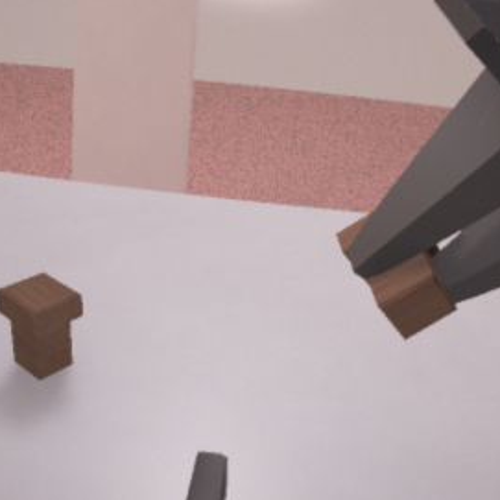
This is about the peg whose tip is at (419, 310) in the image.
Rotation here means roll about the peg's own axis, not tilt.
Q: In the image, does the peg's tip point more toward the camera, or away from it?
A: Toward

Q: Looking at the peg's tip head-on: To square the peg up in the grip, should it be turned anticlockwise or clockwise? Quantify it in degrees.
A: 12.5° anticlockwise

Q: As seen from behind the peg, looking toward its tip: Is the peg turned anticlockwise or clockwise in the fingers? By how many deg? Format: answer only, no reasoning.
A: 12.5° anticlockwise

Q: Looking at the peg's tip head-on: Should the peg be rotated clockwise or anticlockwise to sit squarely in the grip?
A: Anticlockwise

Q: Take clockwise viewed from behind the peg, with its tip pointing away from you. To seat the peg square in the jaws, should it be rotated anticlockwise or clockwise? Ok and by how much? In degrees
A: 12.5° clockwise
